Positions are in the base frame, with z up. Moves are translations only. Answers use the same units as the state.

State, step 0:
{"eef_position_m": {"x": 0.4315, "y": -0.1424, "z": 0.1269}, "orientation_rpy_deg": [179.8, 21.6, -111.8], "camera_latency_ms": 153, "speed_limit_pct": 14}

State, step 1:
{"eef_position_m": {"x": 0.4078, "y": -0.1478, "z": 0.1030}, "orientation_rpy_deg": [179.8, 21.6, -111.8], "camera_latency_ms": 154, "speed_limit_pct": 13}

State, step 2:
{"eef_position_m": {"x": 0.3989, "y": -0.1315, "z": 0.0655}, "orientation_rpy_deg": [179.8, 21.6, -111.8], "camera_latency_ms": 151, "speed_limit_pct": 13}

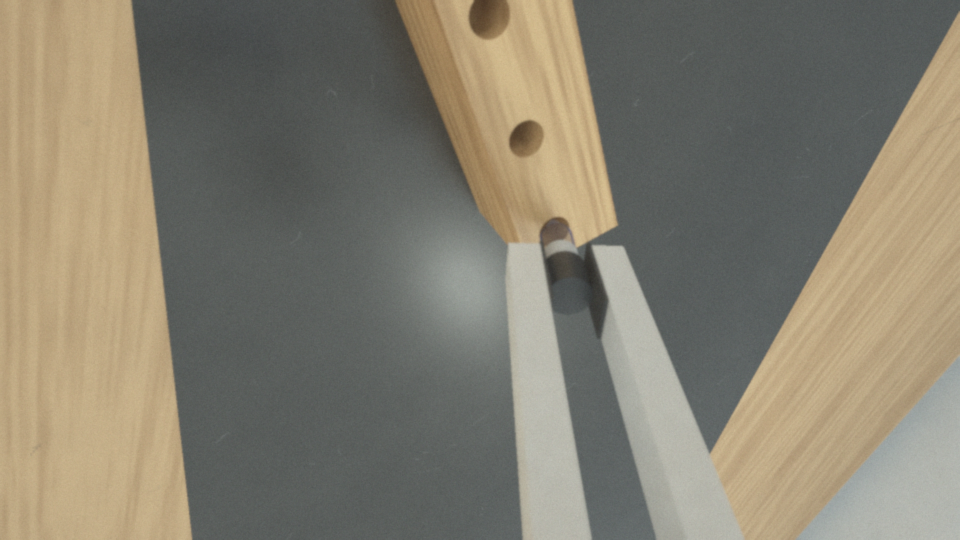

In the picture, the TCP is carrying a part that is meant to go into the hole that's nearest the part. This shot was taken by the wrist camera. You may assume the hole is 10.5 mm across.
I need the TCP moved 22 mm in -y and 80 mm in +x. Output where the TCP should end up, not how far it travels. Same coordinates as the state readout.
{"x": 0.4789, "y": -0.1535, "z": 0.0655}
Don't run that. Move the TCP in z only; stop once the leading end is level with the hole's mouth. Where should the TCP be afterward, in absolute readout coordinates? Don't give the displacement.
{"x": 0.3989, "y": -0.1315, "z": 0.0650}
